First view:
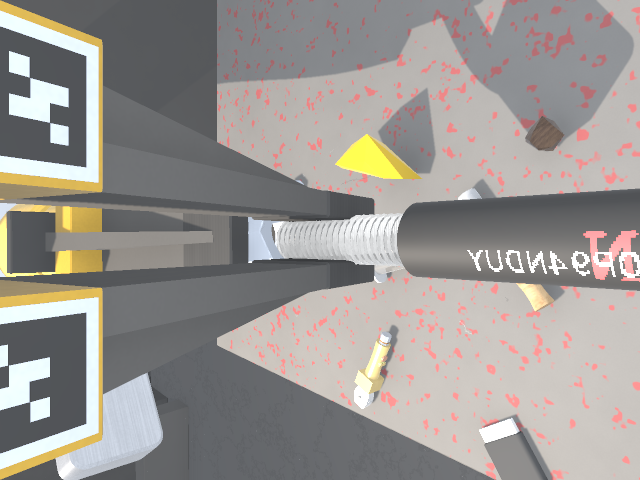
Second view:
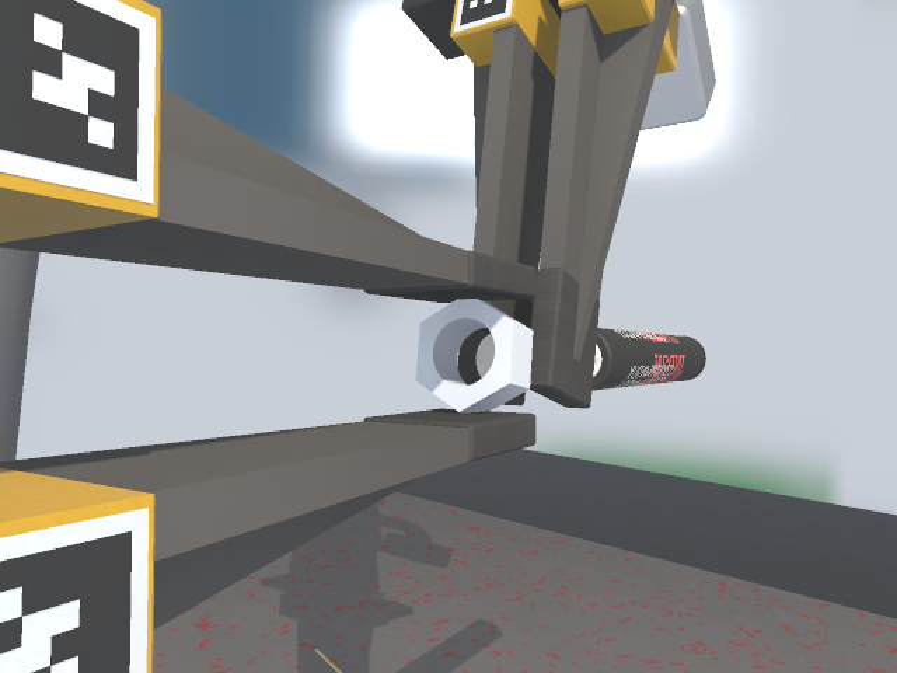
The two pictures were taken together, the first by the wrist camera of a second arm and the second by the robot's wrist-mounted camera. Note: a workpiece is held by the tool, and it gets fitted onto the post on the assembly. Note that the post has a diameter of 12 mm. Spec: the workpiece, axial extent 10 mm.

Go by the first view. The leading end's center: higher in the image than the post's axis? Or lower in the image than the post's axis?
Higher
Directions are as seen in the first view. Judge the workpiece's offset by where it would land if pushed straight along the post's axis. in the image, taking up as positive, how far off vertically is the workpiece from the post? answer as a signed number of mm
+2.2 mm
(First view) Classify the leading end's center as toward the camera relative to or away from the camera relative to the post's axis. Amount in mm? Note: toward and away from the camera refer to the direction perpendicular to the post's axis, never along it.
0.0 mm
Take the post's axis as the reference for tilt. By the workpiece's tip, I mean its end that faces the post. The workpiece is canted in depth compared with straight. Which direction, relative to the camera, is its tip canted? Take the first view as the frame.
Away from the camera
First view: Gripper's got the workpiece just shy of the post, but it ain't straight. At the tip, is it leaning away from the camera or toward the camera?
Away
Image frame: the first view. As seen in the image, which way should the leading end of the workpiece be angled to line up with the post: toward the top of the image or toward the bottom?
bottom
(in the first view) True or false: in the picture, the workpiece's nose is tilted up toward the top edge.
True
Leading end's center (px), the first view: (287, 232)
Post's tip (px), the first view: (291, 239)
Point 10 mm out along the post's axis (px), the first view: (268, 239)
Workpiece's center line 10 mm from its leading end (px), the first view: (261, 235)
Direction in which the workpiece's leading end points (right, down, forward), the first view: [0.79, -0.09, -0.60]
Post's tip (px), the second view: (500, 359)
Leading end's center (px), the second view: (486, 359)
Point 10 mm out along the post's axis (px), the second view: (474, 359)
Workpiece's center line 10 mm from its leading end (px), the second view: (463, 351)
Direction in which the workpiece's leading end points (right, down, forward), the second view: [0.46, 0.17, 0.87]
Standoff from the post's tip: 1.8 mm
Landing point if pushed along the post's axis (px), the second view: (490, 359)
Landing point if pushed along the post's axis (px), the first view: (291, 231)
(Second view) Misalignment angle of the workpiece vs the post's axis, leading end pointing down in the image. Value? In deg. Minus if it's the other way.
8
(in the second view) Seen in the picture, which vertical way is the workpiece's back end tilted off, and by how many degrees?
Up, 8°
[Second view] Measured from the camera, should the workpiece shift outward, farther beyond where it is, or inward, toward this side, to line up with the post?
Inward
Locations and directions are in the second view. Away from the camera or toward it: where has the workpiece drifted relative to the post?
Away from it
